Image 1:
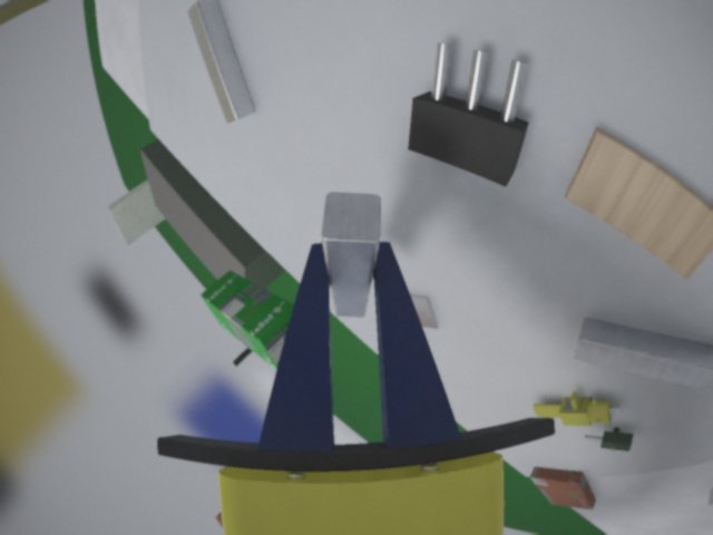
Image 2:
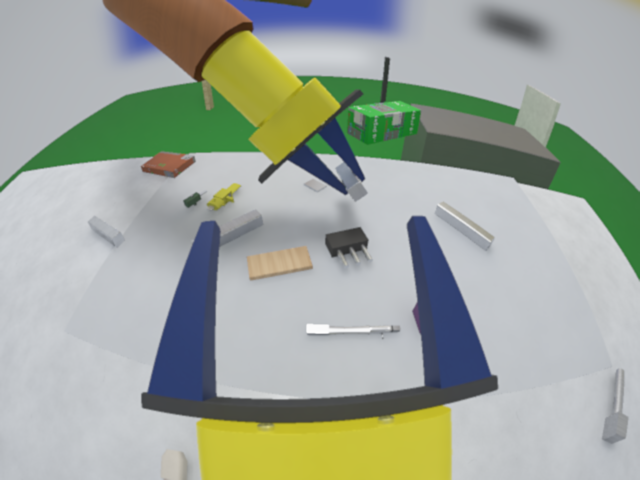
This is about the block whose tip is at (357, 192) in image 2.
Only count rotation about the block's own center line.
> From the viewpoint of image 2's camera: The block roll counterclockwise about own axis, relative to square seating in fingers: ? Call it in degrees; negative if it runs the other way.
-5.6
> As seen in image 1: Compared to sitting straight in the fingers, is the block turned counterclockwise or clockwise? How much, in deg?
Clockwise, 5.6 degrees
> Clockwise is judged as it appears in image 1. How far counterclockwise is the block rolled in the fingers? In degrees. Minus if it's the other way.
-5.6
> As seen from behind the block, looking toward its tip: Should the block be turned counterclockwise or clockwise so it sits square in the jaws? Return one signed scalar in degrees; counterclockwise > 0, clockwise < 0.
-5.6
